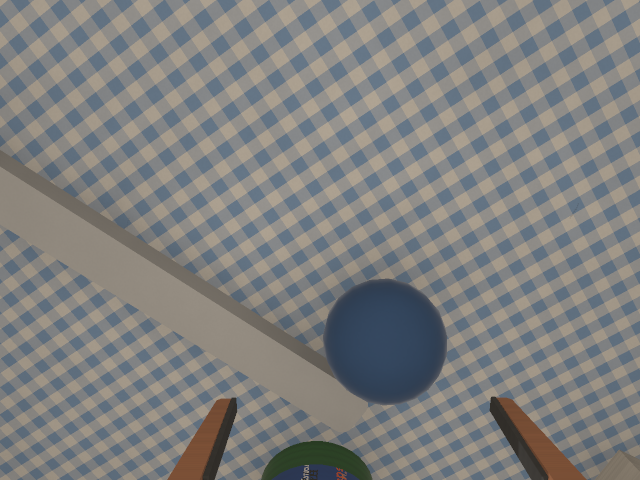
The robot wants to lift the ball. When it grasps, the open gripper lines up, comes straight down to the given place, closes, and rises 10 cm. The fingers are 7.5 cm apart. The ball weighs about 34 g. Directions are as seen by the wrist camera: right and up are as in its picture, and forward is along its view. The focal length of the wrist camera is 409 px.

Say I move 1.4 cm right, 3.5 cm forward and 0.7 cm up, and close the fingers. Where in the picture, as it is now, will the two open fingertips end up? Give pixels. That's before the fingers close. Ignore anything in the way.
(292, 349) and (488, 348)

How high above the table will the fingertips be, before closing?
2.8 cm

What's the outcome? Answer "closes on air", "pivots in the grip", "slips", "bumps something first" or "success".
success

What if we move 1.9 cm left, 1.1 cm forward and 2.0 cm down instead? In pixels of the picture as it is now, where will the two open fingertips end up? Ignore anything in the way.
(186, 450) and (416, 450)

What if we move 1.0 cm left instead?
(203, 403) and (455, 403)

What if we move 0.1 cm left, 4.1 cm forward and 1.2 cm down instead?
(255, 393) and (444, 393)

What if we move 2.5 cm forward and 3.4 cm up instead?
(251, 280) and (460, 278)

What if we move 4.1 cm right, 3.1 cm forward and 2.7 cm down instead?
(362, 442) and (563, 441)

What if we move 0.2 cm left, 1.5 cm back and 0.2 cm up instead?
(217, 420) and (506, 420)

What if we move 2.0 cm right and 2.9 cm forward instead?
(308, 372) and (512, 371)
